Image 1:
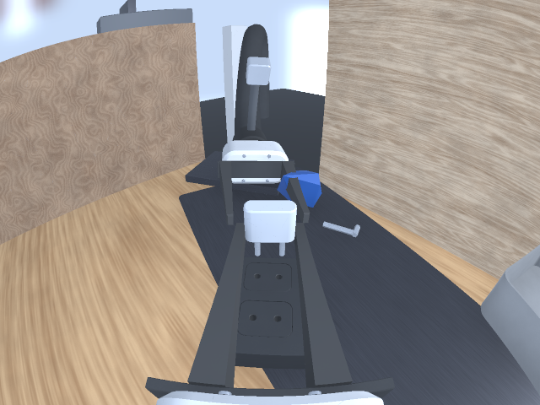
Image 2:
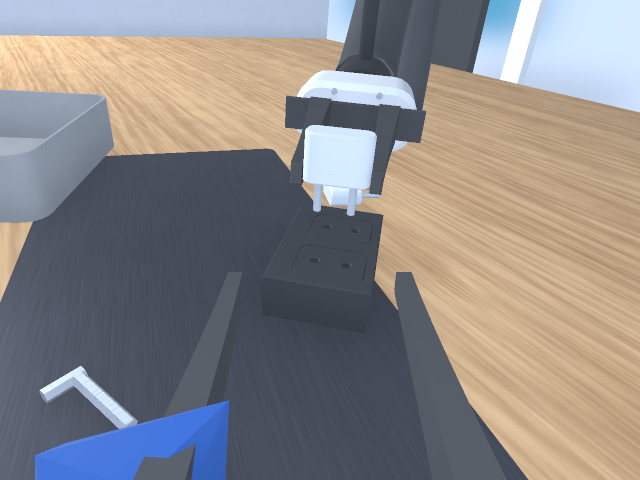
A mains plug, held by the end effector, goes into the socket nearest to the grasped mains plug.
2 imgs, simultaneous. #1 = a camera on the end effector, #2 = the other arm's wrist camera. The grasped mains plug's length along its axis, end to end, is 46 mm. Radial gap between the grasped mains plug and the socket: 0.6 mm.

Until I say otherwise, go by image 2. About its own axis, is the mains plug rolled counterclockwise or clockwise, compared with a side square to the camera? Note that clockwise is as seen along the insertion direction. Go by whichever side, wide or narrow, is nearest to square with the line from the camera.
clockwise

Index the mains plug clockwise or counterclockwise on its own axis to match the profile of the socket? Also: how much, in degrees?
clockwise, 3°

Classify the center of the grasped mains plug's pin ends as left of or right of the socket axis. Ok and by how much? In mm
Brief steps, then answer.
Tip at (333, 212), socket at (330, 262)
Gap along the axis ≈ 30.8 mm
Pushed straight in, it lands at (328, 258)
Its miss has a component of 1.9 px left
Scale that way ≈ 1.69 px/mm
Offset = 1.9 / 1.69 = 1.1 mm
=> left, 1.1 mm

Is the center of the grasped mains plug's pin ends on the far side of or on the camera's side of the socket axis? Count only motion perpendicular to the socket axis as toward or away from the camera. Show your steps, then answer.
Image 2: tip at (333, 212), socket at (330, 262)
Image 1: tip at (269, 254), socket at (268, 276)
Let g be the gap along the axis, d the offset away from image 2's camera, and s the offset to the right in image 2
s ≈ -1.1 mm
In image 2 it looks 28.0 mm out along the axis: 0.84 g + 0.55 d = 28.0
In image 1 it looks 17.2 mm out along the axis: 0.66 g - 0.75 d - 0.04 s = 17.2
Solving: g = 30.7 mm, d = 4.1 mm
=> far side
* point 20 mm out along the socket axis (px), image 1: (268, 260)
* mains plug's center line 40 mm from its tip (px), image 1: (270, 212)
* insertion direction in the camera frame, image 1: [0.00, 0.84, 0.54]
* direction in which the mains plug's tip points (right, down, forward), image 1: [-0.01, 0.84, 0.54]
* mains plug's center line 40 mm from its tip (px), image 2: (340, 143)
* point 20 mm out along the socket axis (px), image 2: (333, 233)
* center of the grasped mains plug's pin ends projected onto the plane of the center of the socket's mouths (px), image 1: (269, 279)
